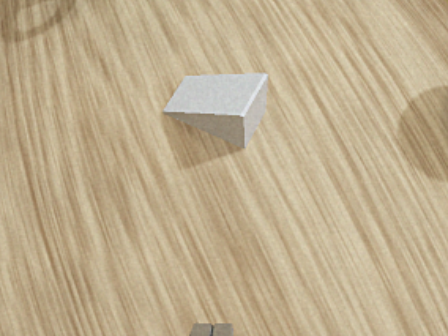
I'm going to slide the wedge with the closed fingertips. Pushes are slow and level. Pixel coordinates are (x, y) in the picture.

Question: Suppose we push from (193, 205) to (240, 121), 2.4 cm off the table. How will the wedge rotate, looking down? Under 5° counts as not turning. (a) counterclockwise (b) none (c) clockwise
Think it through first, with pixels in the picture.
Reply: In the picture, it goes mostly up.
The center of mass is at (224, 105). Projected to the push's height, it's at (223, 98).
The push's line passes right of the center of mass.
Pushing up, right of the center of mass, turns it counterclockwise.
Answer: a
